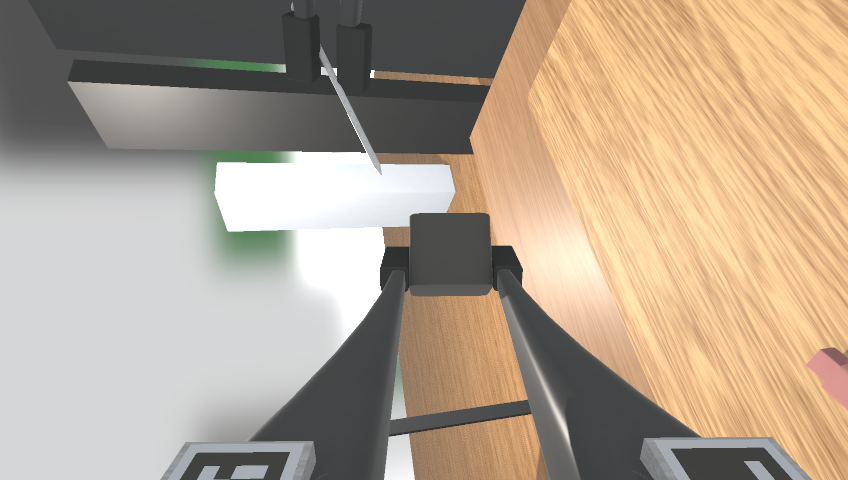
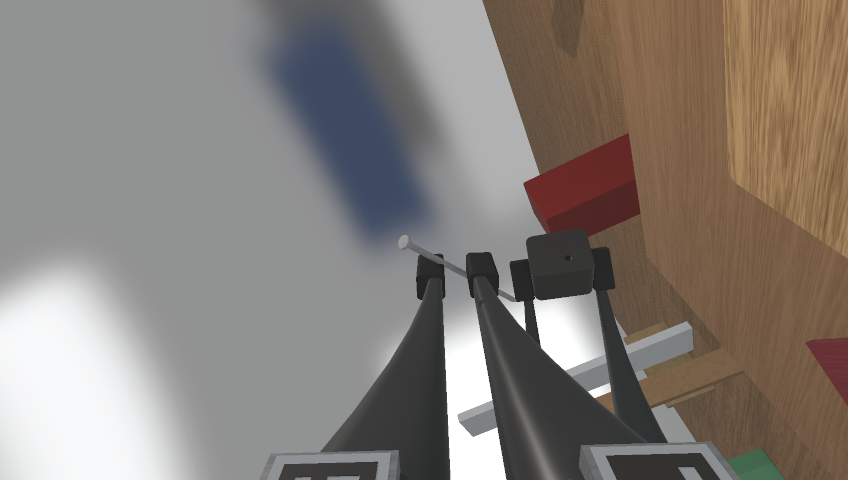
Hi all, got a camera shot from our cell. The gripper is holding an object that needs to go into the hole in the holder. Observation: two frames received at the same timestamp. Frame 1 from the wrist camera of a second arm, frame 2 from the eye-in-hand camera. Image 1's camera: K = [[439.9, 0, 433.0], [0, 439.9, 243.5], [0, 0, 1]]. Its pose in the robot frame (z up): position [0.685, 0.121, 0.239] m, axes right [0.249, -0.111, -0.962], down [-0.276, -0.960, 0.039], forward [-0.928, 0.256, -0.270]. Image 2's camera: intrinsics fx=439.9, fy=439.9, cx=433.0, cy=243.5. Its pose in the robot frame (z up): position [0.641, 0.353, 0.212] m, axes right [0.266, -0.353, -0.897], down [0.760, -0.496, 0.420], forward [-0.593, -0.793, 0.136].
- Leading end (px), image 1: [381, 174]
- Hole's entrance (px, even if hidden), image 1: [458, 219]
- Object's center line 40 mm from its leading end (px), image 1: [331, 73]
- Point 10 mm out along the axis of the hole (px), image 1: [457, 194]
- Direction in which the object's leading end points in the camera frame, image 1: [0.44, 0.88, -0.20]
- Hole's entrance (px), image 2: [567, 257]
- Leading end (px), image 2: [516, 301]
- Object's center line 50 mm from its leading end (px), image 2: [442, 262]
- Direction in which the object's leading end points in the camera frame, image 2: [0.65, 0.36, 0.67]
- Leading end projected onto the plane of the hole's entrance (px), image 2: [518, 308]
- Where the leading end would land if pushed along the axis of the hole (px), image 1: [380, 197]
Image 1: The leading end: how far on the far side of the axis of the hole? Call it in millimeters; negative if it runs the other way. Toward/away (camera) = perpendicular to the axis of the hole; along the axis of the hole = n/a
-21.3
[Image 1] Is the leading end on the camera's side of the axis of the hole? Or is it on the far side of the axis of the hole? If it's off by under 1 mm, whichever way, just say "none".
Camera's side
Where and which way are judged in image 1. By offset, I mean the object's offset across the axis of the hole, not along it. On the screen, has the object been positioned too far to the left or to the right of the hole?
It has been positioned too far to the left.
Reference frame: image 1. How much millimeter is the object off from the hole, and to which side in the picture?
25.9 mm to the left
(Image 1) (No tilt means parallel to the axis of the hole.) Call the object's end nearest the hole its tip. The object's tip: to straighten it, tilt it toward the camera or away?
Toward, by 3°.
